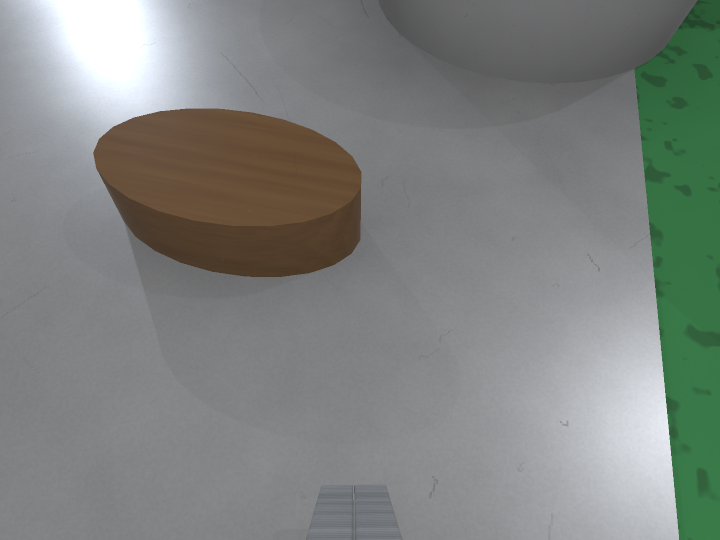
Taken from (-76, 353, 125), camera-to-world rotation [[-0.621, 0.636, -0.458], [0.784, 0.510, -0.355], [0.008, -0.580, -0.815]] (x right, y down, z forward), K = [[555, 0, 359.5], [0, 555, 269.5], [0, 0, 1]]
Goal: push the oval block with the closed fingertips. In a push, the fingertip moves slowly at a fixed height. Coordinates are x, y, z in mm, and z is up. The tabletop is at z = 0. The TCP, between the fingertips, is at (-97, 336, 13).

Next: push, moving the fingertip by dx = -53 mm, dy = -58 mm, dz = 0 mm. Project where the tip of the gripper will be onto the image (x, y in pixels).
(308, 195)

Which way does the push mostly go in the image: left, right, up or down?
up

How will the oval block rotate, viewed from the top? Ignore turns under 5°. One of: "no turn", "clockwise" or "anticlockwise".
anticlockwise
